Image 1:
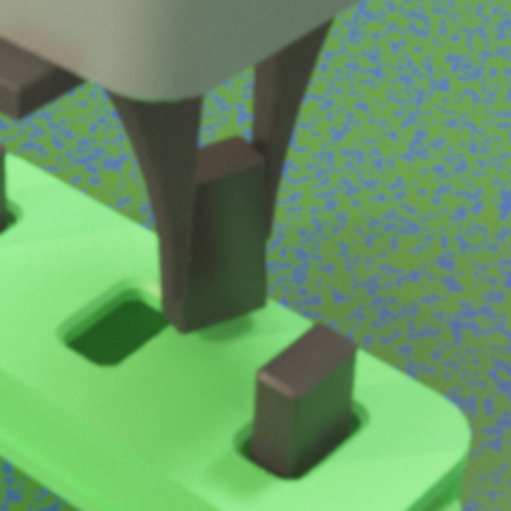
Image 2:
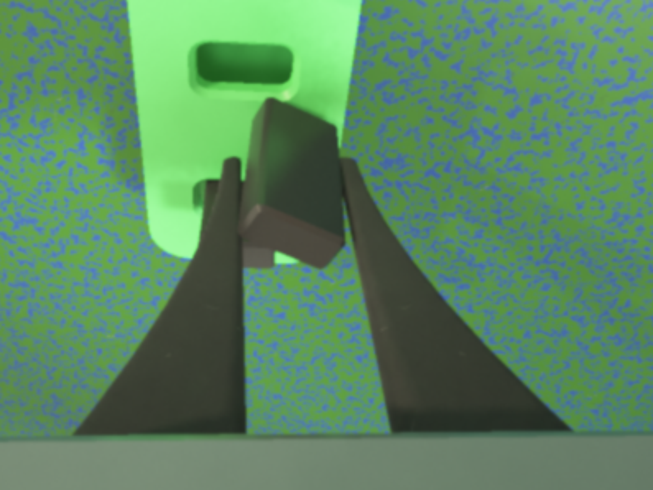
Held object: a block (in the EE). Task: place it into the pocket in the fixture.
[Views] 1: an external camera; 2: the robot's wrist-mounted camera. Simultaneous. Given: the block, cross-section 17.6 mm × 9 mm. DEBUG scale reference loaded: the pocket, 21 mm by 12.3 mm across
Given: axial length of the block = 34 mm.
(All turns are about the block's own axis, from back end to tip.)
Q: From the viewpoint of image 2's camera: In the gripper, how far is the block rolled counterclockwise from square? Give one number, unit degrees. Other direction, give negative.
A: -24

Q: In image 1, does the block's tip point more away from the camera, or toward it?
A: Away
